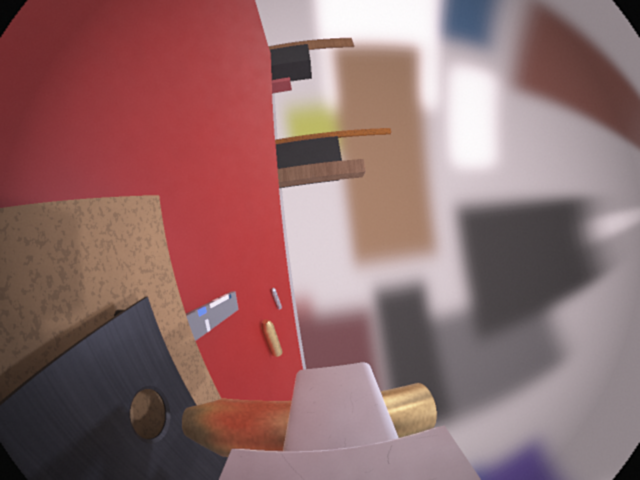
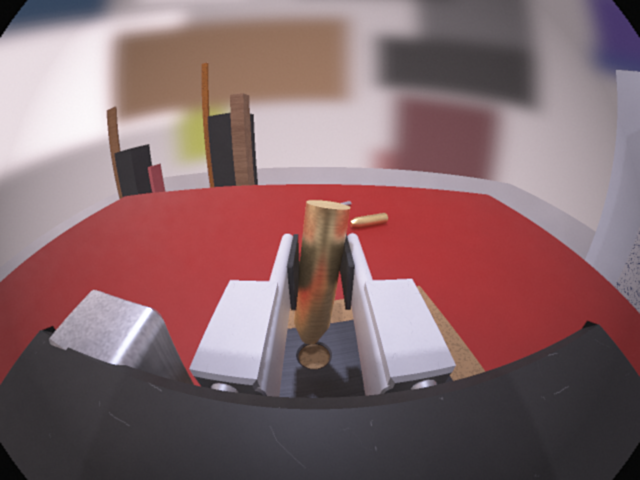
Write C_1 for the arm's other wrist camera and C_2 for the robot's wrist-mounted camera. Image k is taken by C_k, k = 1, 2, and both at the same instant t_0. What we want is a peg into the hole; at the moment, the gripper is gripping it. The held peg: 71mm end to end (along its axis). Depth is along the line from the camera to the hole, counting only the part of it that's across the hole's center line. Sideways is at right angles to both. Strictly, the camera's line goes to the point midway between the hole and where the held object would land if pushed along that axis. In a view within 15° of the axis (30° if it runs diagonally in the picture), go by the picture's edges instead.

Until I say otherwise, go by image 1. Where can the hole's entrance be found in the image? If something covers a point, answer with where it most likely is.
[151, 415]
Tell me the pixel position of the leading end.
[188, 422]
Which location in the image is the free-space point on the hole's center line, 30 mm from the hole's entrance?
[229, 431]
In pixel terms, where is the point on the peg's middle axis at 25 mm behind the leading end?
[271, 430]
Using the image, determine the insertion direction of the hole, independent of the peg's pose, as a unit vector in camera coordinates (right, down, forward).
[-0.99, 0.12, 0.02]
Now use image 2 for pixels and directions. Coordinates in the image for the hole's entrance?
[314, 354]
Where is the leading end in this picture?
[309, 338]
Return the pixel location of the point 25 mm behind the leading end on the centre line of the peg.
[315, 300]
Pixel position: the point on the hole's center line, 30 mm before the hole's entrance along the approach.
[312, 321]
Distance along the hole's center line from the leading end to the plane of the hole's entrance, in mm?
17.1 mm
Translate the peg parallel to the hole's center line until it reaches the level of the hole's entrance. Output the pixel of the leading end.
[310, 356]
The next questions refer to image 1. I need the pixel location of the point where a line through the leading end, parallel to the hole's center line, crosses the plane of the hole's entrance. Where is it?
[147, 411]
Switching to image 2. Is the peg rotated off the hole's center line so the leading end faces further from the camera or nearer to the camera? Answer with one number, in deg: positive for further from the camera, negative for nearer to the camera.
-9
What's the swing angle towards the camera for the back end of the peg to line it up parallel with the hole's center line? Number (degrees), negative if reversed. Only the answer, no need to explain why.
9
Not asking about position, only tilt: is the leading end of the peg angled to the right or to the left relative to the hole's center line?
Left
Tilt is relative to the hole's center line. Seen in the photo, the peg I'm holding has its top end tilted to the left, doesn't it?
No
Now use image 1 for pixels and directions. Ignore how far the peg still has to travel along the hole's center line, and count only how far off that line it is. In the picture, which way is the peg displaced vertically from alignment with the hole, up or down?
Up
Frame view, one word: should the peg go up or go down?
down
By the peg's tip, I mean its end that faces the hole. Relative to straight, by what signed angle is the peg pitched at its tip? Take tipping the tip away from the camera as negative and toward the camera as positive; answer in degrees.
+12°
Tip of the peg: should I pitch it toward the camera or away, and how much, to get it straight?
Away, 12°
